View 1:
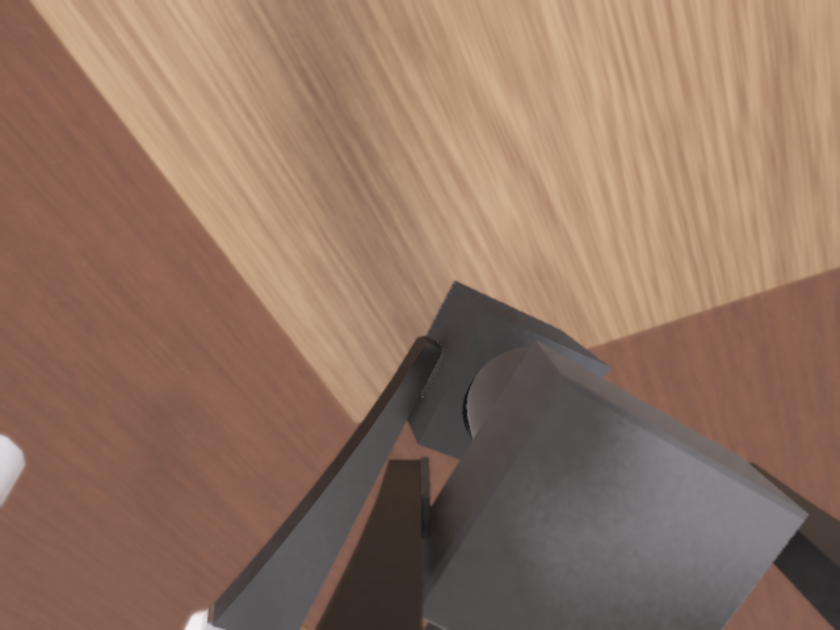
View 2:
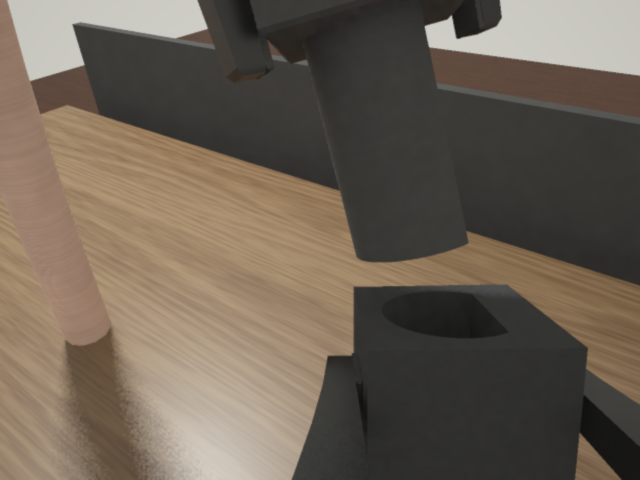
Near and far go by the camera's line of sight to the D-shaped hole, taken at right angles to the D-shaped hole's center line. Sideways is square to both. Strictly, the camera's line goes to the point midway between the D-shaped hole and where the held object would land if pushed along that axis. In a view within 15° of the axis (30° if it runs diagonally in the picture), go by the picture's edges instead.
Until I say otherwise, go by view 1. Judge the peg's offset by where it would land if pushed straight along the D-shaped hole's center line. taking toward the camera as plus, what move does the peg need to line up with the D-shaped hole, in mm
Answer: -8.6 mm
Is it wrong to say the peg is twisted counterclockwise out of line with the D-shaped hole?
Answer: Yes
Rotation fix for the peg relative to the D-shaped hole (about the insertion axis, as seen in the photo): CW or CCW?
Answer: CCW
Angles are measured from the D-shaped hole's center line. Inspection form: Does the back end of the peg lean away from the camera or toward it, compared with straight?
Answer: The back end leans 12° toward the camera.
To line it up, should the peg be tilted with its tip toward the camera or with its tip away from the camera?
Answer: Tilt it 12° with its tip toward the camera.
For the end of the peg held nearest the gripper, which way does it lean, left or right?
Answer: left
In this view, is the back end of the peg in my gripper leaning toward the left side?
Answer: Yes
